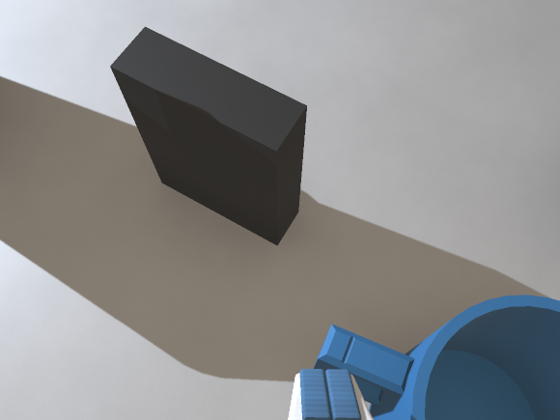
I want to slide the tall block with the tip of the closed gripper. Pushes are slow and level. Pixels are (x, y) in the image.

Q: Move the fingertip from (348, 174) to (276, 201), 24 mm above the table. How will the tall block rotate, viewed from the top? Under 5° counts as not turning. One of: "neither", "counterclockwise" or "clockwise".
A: clockwise
